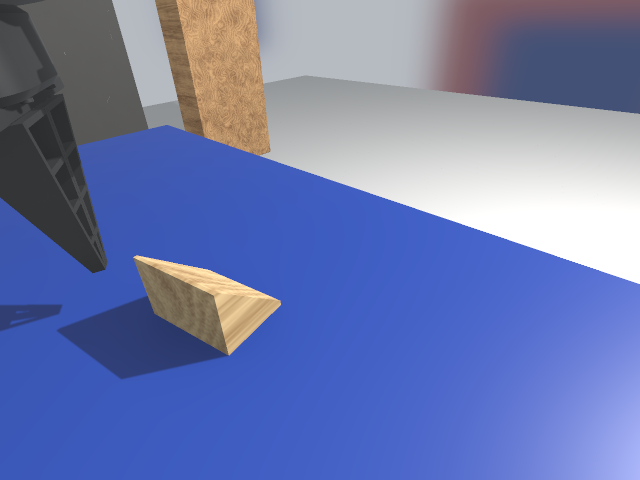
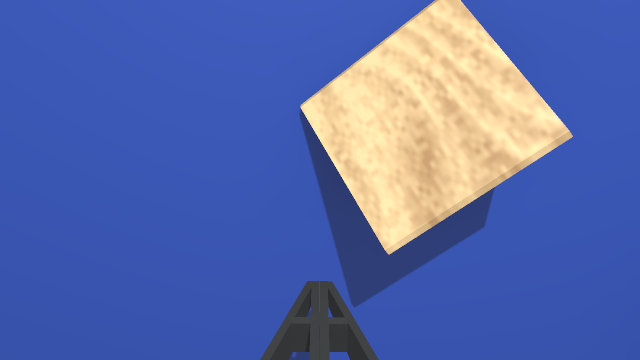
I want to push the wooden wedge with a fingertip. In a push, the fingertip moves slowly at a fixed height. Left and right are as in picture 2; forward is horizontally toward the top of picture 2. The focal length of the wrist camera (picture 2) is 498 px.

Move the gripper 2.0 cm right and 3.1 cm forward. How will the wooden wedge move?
It slides along with almost no turn.

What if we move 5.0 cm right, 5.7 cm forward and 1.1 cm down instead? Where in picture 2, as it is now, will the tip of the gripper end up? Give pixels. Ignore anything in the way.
(484, 112)

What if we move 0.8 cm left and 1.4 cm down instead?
(297, 265)

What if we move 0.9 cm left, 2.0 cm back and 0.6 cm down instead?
(293, 324)

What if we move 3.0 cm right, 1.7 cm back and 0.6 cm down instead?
(404, 318)

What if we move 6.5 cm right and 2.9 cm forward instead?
(532, 211)

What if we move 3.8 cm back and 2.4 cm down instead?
(319, 328)

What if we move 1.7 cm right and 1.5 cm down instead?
(366, 262)
